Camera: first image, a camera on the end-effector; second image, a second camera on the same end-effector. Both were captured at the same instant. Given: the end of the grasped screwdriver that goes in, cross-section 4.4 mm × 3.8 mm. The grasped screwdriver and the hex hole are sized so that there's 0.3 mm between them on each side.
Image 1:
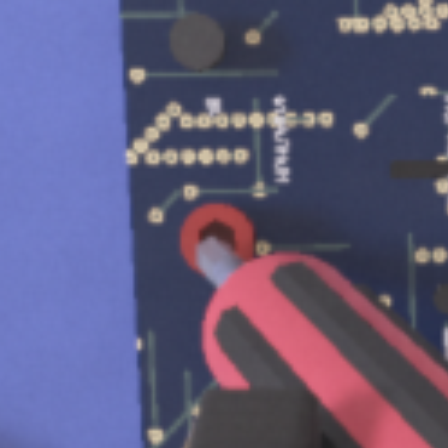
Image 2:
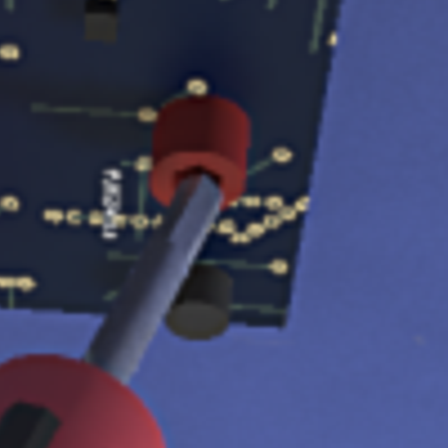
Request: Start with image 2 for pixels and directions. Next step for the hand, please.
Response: Swing the grasped screwdriver's back end 16 degrees right and 15 degrees farther from the camera, pivoting on its leading end. Shift the grasped screwdriver 0.5 mm left and 1.5 mm farther from the camera. Then guide it straight in.
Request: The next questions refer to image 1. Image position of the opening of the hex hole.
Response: (217, 240)
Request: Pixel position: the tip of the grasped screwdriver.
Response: (211, 253)
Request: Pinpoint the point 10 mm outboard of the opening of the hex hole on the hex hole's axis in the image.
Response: (210, 240)
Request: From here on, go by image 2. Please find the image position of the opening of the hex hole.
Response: (196, 182)
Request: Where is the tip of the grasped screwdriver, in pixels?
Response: (201, 193)
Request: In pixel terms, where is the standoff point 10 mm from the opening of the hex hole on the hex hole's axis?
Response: (189, 274)
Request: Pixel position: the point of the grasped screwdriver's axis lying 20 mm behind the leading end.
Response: (125, 332)
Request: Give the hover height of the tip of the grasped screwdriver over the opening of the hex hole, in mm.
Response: 2.3
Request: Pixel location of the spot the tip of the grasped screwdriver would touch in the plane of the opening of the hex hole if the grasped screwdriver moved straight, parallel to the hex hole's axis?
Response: (203, 172)
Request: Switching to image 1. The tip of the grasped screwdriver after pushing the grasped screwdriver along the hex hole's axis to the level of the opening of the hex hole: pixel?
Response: (213, 253)
